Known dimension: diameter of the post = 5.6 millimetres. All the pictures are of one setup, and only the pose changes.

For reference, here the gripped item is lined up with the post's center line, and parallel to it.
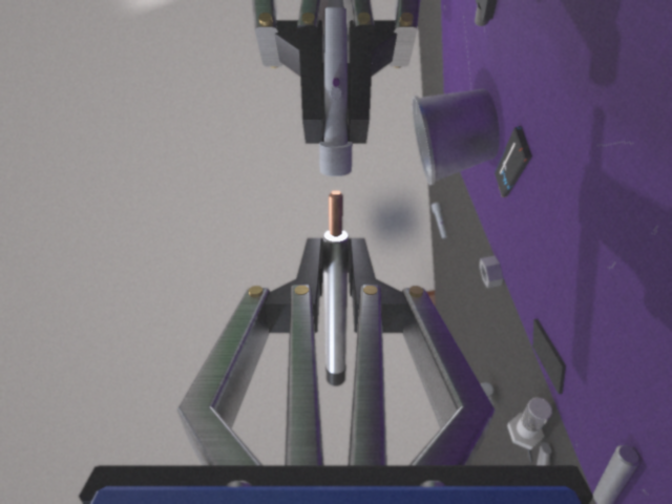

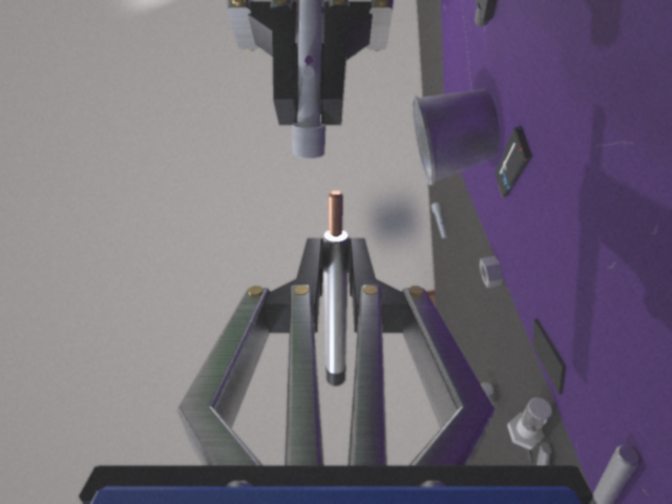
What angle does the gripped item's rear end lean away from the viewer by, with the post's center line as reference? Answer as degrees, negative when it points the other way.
0

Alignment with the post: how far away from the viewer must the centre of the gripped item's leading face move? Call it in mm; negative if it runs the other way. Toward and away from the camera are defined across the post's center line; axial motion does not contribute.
-2.7

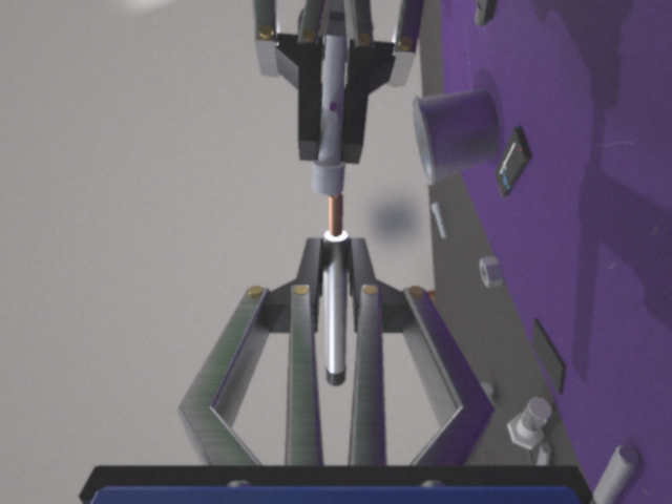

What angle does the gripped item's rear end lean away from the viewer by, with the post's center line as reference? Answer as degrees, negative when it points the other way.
0

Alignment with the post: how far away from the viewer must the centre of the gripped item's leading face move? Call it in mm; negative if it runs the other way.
0.7

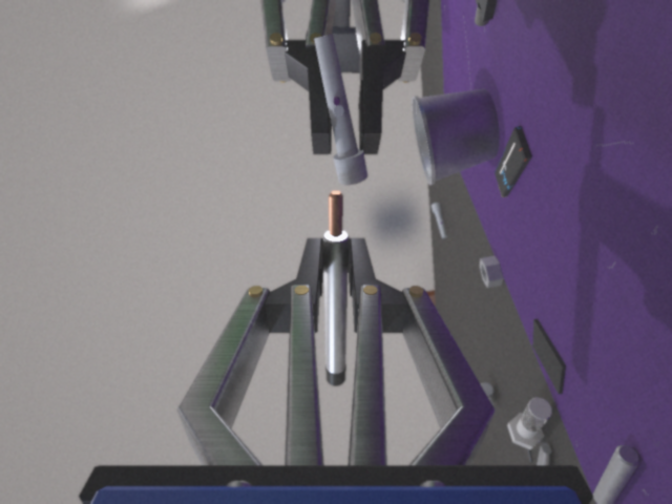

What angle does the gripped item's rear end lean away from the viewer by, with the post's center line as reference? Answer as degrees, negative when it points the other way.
0

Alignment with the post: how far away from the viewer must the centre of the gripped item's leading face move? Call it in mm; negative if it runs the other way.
-7.5

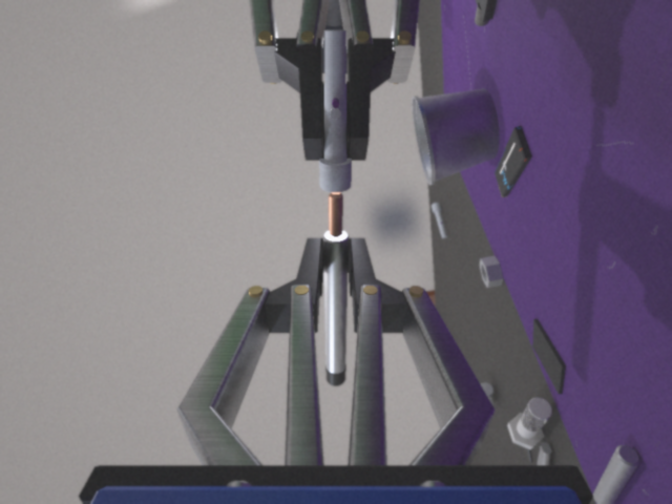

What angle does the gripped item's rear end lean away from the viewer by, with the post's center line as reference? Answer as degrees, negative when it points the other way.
-3

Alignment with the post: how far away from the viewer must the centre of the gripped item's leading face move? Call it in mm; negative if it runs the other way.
1.1
